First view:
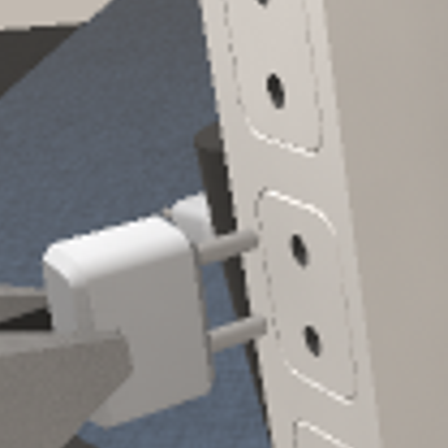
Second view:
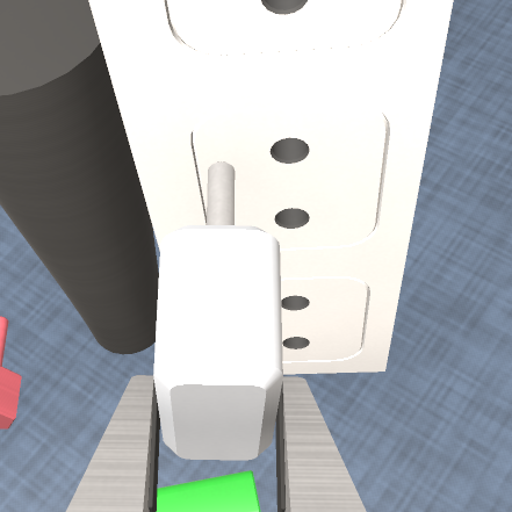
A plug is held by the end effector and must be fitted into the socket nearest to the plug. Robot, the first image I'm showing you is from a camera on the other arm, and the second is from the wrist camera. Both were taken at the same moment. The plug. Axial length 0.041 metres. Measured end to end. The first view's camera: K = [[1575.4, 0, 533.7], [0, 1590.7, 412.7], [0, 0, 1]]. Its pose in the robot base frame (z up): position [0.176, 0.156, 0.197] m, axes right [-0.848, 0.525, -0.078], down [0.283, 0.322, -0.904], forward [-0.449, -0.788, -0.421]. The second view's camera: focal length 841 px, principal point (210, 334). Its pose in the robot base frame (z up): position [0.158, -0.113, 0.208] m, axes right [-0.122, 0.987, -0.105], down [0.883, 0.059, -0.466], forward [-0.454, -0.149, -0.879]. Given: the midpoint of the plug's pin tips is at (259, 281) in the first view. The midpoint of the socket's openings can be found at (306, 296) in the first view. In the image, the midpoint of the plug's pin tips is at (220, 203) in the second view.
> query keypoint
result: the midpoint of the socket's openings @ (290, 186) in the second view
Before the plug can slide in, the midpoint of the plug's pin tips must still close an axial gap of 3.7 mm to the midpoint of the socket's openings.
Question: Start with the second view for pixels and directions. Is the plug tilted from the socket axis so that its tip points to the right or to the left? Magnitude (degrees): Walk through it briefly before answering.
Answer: Tip at (220, 203)
30 mm back along its center line: (218, 359)
If it were straight, that would be at (218, 359)
The difference has a component of 0.0 px to the left
At about 6.39 px/mm, that's 0.0 / 6.39 = 0.0 mm
Its rear end leans asin(0.0 / 30) = 0° that way
Answer: 0 degrees

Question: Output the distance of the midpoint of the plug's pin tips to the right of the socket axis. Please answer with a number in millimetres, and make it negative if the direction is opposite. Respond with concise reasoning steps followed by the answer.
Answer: Tip at (220, 203), socket at (290, 186)
Gap along the axis ≈ 3.7 mm
Pushed straight in, it lands at (221, 186)
Its miss has a component of 69.8 px to the left
Scale that way ≈ 5.72 px/mm
Offset = 69.8 / 5.72 = 12.2 mm
Answer: -12.2

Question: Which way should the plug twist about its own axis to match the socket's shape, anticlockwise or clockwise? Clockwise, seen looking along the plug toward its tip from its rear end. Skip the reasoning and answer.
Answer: anticlockwise

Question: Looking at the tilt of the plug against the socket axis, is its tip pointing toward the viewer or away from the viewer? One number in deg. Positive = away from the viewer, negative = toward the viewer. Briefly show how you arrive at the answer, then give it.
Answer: If it were straight, the plug would be seen about 53° from end-on
It's seen about 53° from end-on
Its rear end leans 53 - 53 = 0°
Answer: 0

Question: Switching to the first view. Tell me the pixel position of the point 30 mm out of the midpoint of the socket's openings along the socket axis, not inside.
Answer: (168, 340)

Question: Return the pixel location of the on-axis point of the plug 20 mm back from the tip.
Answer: (169, 309)

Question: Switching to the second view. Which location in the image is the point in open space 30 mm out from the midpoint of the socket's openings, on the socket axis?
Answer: (296, 338)

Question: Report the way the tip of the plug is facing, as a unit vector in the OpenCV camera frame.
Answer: [0.02, -0.88, 0.47]

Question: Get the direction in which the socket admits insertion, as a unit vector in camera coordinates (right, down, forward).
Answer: [0.02, -0.88, 0.47]

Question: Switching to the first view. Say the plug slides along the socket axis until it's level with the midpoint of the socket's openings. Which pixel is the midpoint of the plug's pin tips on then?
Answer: (275, 276)
